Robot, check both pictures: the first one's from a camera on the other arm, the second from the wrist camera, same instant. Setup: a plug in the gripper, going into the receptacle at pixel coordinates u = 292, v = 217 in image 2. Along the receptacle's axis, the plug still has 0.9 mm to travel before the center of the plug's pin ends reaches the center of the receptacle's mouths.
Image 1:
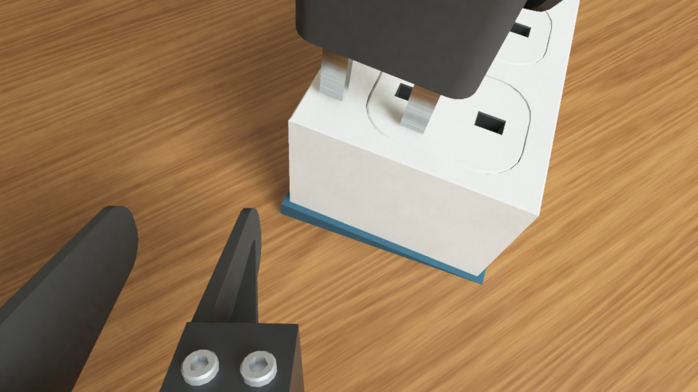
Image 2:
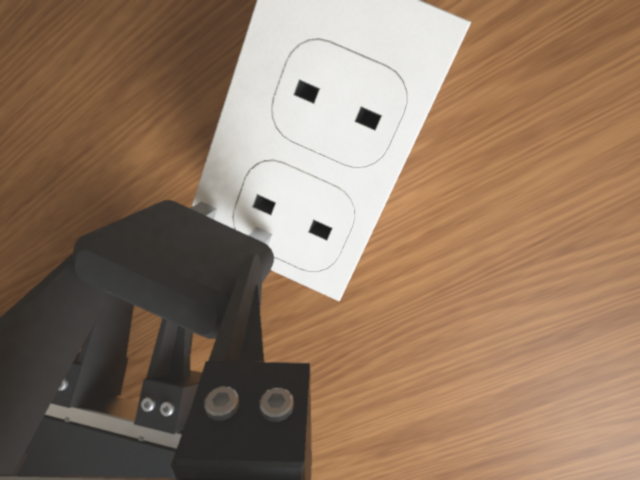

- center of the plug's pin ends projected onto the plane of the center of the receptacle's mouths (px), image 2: (236, 221)
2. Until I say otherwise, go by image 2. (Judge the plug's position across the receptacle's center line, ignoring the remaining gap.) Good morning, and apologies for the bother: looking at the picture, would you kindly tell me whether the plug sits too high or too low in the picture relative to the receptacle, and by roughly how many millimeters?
Too low, by 2.3 mm
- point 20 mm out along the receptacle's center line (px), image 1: (476, 49)
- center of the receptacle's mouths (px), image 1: (450, 108)
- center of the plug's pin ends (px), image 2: (236, 222)
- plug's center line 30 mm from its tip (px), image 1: (397, 13)
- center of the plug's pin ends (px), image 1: (373, 108)
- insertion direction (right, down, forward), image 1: [-0.10, 0.50, 0.86]
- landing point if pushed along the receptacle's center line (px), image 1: (372, 111)
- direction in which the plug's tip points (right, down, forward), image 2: [0.16, -0.32, 0.94]
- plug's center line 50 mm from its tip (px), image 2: (166, 276)
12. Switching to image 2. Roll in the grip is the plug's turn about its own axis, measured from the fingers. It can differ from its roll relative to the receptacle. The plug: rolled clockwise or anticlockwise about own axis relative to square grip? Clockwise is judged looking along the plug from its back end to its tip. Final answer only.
clockwise
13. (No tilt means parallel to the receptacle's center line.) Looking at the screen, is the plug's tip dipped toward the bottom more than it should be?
No
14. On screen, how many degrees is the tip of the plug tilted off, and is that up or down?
3°, up
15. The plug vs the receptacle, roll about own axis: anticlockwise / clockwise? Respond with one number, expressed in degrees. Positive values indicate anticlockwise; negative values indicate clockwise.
-1
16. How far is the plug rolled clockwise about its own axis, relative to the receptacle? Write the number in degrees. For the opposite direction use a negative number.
1
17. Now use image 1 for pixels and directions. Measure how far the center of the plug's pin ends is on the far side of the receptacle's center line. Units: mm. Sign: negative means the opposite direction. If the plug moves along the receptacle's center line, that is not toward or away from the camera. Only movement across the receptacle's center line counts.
-9.1
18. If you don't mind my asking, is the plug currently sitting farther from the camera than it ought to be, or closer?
closer
